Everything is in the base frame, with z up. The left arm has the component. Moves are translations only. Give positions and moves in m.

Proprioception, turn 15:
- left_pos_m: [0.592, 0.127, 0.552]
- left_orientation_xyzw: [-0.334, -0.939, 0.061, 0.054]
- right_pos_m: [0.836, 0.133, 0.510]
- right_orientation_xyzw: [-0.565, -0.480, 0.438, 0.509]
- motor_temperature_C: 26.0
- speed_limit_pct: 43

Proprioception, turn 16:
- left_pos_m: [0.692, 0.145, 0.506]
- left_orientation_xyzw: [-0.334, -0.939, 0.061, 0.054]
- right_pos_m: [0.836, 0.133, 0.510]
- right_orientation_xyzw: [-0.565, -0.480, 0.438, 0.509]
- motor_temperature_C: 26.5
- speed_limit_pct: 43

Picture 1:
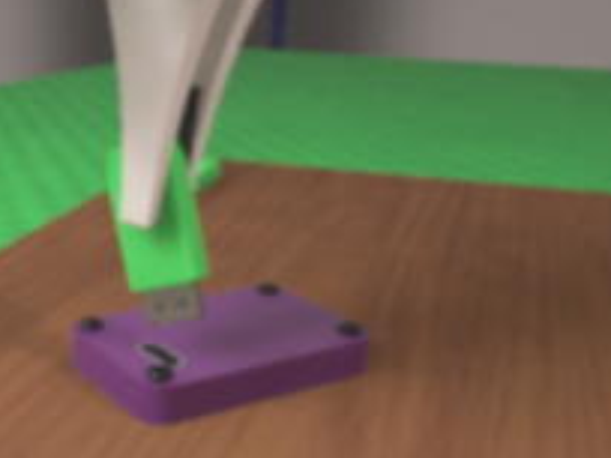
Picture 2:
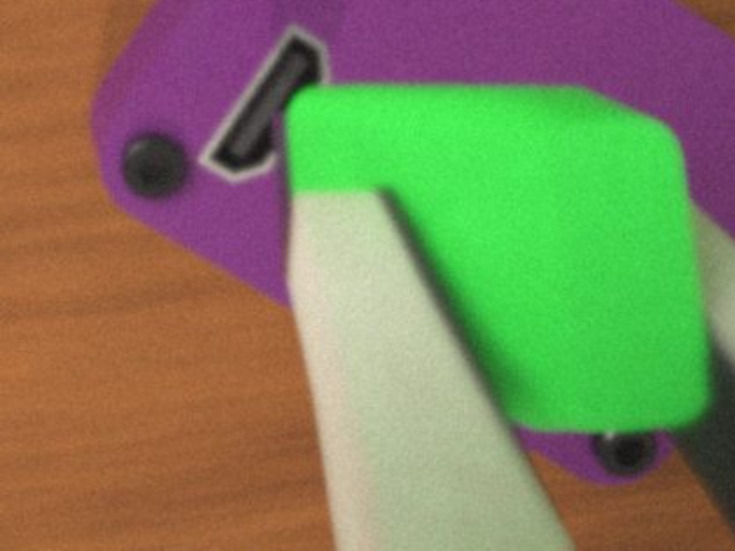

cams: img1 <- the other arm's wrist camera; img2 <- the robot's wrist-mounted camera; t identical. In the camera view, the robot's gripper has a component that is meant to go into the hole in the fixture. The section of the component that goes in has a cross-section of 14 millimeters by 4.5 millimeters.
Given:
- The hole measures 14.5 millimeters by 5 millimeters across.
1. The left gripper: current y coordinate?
0.145
